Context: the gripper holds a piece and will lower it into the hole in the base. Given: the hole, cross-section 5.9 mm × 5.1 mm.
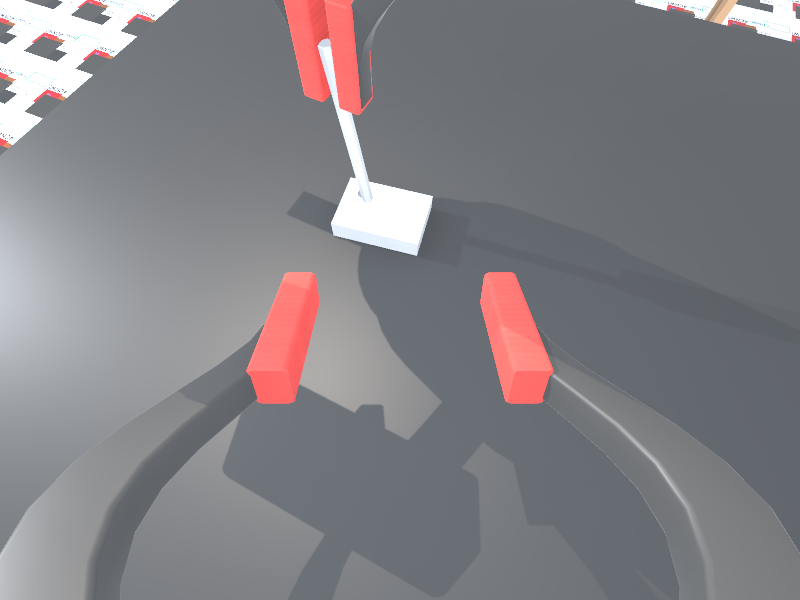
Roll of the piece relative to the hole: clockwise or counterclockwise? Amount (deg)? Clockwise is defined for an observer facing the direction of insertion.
Unclear from this view: somewhere between 12 deg clockwise and 16 deg counterclockwise. A closer look or another angle would help.
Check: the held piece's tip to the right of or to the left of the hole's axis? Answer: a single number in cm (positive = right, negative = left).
0.2
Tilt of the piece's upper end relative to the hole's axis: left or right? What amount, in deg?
Left, 7 deg
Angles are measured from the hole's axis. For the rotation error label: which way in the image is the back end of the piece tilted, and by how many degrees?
Left, 7°
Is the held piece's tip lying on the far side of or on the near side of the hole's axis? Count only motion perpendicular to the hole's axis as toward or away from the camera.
Near side
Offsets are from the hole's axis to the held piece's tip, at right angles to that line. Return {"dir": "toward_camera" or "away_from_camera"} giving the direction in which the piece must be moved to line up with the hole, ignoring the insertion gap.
{"dir": "away_from_camera"}
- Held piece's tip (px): [367, 199]
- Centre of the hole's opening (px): [363, 193]
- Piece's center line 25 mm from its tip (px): [357, 161]
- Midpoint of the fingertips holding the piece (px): [338, 96]
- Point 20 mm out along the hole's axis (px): [360, 163]
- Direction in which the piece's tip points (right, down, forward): [0.10, 0.42, 0.90]
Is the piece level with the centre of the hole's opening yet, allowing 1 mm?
Yes
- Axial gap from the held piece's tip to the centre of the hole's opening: 0.0 cm
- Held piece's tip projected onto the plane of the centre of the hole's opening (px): [367, 199]
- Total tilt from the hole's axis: 7 deg
